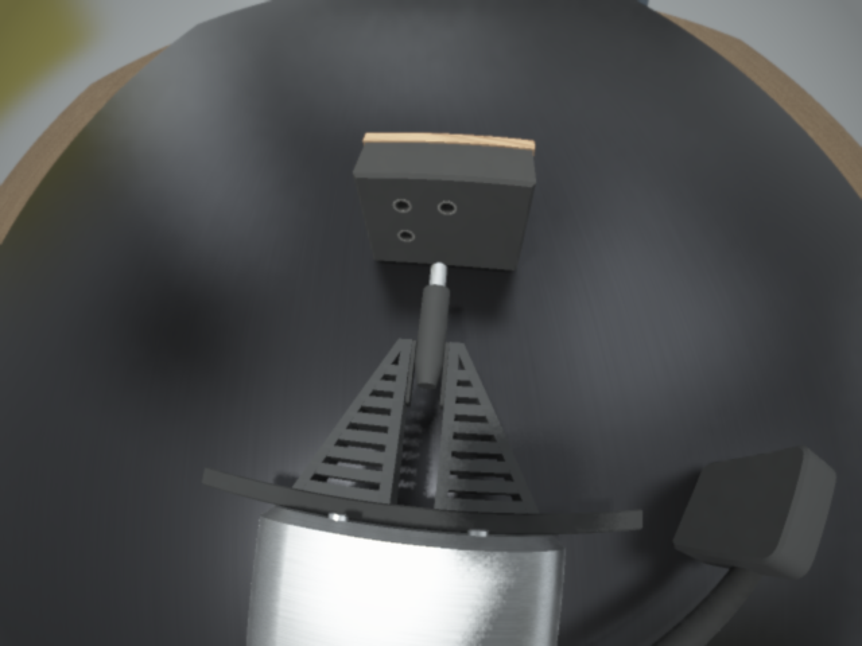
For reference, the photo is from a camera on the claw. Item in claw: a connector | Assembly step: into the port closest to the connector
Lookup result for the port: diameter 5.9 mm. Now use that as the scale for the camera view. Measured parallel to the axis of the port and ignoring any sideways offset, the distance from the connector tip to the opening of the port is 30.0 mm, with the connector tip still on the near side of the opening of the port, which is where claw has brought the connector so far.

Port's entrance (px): [447, 208]
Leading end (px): [439, 266]
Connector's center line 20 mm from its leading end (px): [434, 314]
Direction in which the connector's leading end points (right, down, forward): [0.09, -0.88, 0.47]
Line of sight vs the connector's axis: 53°
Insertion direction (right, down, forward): [0.12, -0.87, 0.48]
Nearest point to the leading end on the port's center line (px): [439, 265]
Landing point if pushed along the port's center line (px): [447, 209]
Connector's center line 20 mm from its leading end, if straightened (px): [432, 313]
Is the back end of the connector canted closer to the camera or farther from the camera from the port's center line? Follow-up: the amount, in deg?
1° farther
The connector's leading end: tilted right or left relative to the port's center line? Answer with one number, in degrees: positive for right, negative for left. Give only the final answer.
-1
